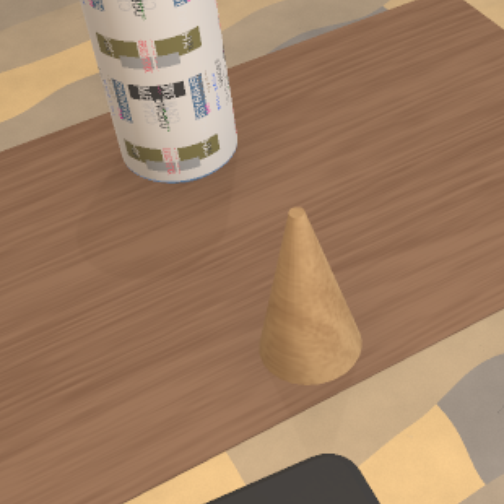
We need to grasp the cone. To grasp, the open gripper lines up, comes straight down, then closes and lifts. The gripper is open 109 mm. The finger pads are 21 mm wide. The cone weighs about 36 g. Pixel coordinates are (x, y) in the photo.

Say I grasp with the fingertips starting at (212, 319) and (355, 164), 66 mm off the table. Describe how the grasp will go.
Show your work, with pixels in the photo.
Way in: clear.
The fingers overlap it by 17 mm from their tips.
Width at the pads: 15 mm
Once gripped, the pads press on it about 15° from head-on.
Weight: about 36 g
Center of mass: (306, 310), 1 mm horizontally from the middle of where it's gripped
The pads can hold that.
Answer: It's held firmly, and lifts cleanly.
